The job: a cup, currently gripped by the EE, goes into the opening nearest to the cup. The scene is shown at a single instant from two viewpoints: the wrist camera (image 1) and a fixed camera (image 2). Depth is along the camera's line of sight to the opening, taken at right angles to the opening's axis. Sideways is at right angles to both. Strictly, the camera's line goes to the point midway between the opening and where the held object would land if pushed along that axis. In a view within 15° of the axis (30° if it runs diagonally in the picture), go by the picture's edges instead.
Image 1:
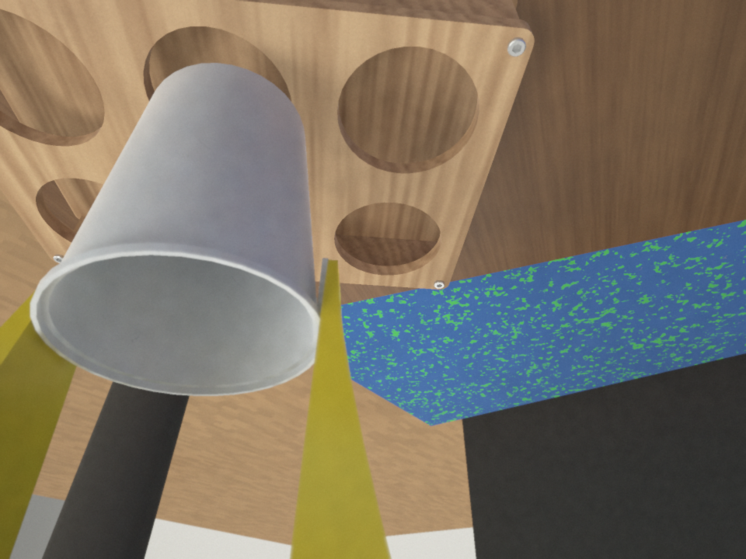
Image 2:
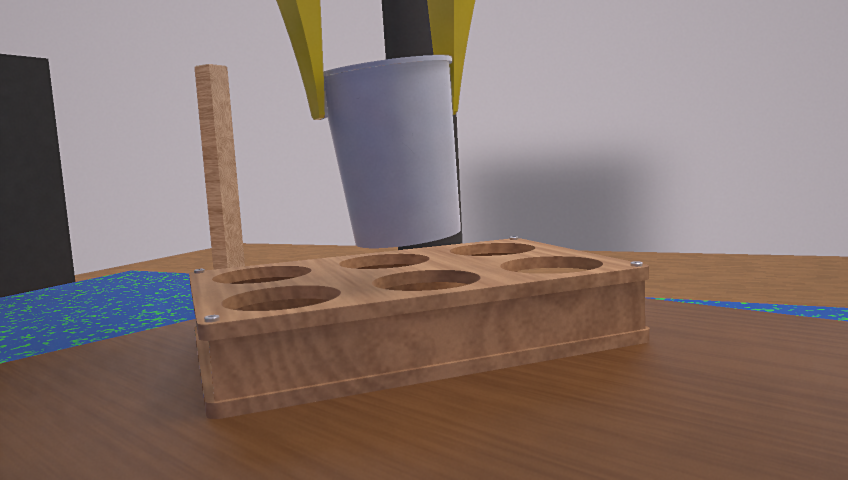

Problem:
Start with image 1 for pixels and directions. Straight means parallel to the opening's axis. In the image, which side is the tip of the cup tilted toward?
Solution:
Left

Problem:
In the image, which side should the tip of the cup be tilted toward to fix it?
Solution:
Right

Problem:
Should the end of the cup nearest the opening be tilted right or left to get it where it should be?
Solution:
right

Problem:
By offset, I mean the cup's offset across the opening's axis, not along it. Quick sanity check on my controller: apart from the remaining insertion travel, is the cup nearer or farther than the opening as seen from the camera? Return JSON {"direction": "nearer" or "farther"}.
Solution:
{"direction": "nearer"}

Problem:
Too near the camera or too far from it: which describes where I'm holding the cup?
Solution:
Too near the camera.

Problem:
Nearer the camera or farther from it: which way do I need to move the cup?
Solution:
Farther from it.

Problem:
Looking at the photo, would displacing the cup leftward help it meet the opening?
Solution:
Yes
